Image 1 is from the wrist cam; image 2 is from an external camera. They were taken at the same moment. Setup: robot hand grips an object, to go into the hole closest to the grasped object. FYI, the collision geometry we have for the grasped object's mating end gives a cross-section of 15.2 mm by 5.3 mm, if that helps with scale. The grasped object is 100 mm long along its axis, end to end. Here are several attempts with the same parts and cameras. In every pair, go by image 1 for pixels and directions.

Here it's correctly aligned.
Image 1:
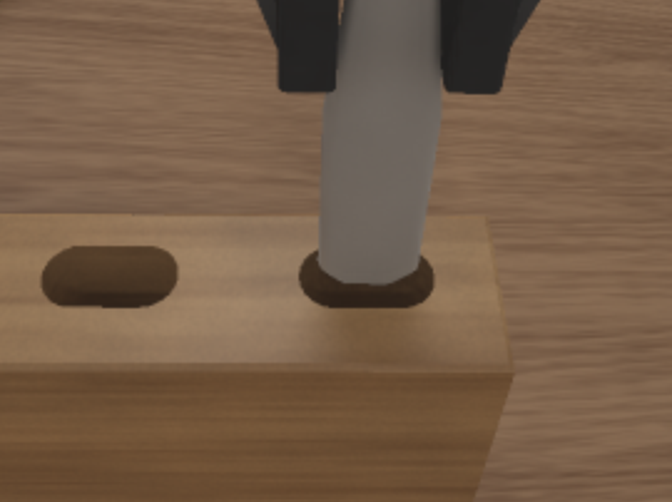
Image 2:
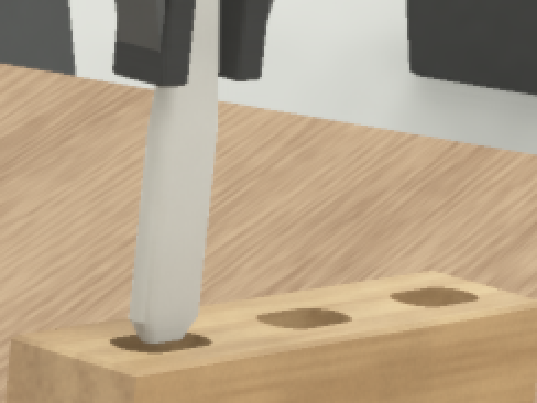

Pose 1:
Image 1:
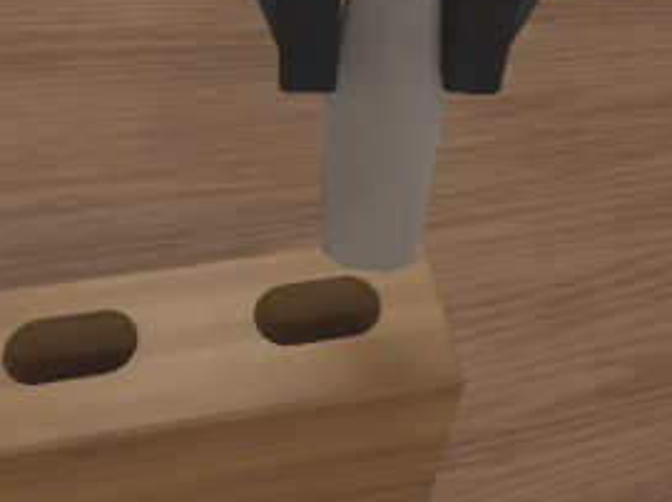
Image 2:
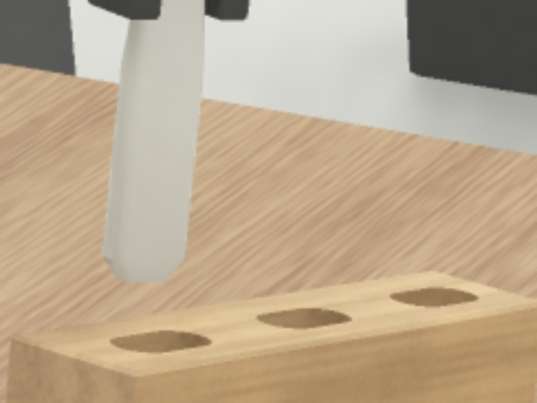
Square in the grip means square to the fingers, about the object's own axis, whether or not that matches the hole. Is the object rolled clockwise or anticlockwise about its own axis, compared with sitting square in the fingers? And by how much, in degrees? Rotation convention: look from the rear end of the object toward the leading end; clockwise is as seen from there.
Clockwise, 8.2°

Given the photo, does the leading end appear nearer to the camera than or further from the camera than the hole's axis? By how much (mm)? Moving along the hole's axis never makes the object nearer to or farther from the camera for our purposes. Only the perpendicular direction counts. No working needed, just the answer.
Further, 3 mm

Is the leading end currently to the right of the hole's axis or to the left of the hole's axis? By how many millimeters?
Right, 7 mm

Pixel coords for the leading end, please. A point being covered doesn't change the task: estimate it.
(367, 261)

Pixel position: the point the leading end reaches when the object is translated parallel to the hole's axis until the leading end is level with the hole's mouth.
(362, 300)

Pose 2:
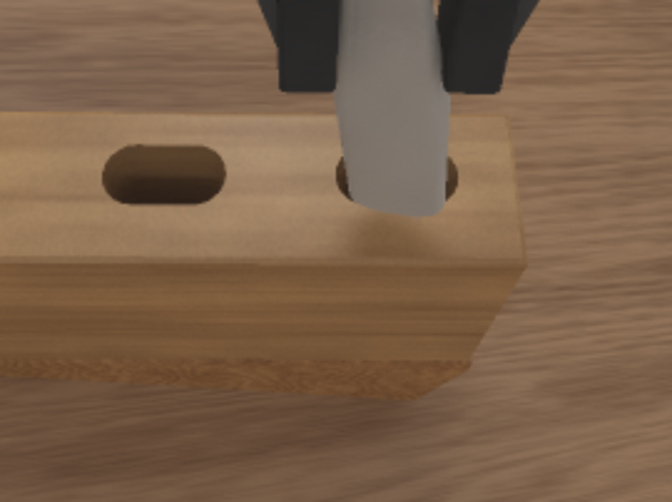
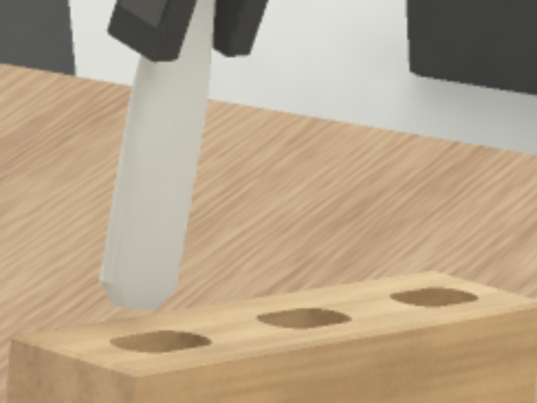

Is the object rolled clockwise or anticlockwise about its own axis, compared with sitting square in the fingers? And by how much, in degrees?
Clockwise, 12.0°

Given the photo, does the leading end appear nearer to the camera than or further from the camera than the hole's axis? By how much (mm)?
Nearer, 7 mm

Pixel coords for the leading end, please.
(397, 204)

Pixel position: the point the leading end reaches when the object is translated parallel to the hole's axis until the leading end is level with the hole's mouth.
(394, 215)

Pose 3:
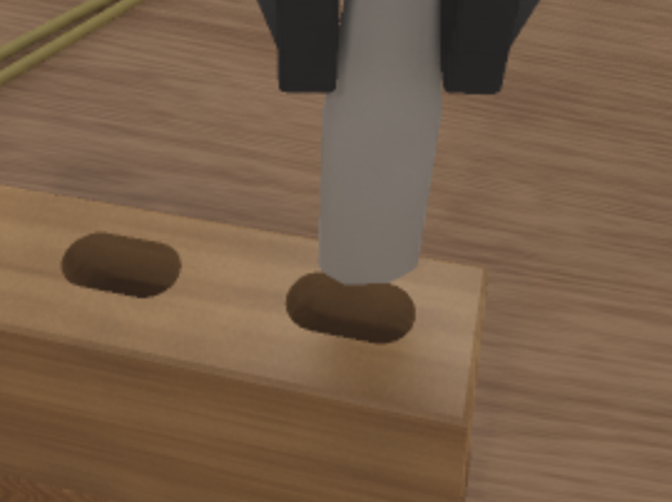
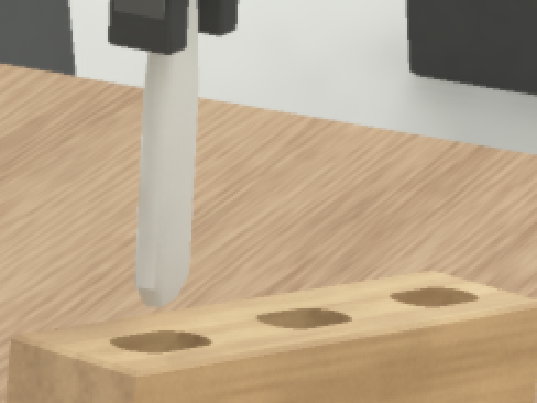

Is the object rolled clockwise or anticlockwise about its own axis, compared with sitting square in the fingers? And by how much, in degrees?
Anticlockwise, 3.3°

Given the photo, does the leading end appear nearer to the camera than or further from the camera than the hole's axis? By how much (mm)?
0 mm

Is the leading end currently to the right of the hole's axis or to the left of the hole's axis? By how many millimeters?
Right, 3 mm

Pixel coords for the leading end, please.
(366, 274)

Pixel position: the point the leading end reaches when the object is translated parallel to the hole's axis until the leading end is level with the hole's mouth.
(367, 303)
